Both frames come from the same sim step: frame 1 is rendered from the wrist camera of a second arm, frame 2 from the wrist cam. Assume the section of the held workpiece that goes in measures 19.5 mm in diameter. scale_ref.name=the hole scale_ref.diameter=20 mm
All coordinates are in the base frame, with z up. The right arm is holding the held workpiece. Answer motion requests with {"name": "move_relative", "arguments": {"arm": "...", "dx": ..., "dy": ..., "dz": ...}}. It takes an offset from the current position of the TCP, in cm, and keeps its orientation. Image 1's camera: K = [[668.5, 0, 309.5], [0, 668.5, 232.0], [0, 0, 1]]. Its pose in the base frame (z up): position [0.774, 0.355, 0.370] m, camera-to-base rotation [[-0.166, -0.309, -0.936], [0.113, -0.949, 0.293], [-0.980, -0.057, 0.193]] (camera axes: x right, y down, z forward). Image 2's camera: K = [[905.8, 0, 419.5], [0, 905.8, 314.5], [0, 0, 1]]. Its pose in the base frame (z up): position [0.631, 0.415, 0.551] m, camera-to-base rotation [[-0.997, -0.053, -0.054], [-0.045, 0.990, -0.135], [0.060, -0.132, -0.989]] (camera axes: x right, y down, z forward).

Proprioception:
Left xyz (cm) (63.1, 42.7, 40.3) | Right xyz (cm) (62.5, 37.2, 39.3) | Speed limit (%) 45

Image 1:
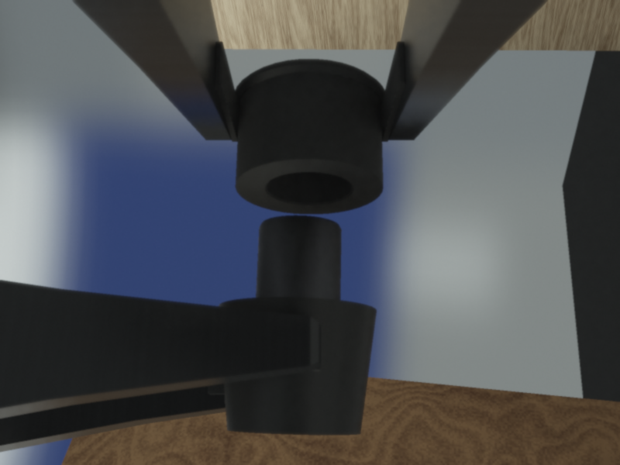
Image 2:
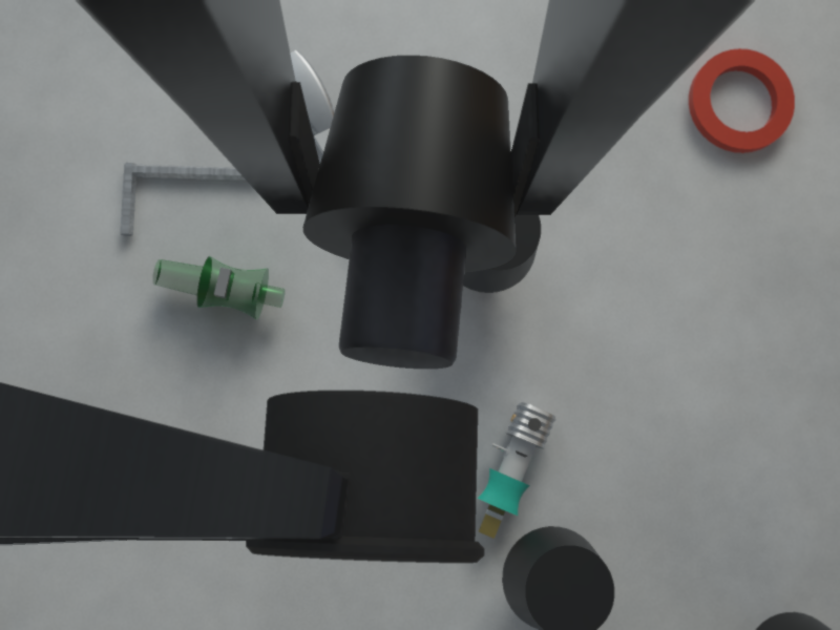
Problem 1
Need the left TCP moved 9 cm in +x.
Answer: {"name": "move_relative", "arguments": {"arm": "left", "dx": 9.0, "dy": 0.0, "dz": 0.0}}
